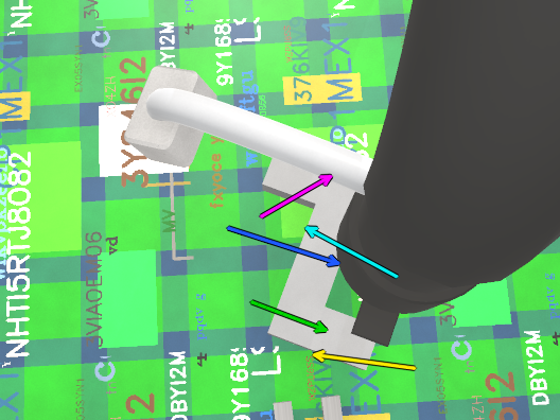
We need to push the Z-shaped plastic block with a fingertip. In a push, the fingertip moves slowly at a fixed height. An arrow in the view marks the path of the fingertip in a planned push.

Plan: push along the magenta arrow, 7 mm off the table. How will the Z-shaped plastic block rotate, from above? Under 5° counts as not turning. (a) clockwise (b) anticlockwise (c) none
a
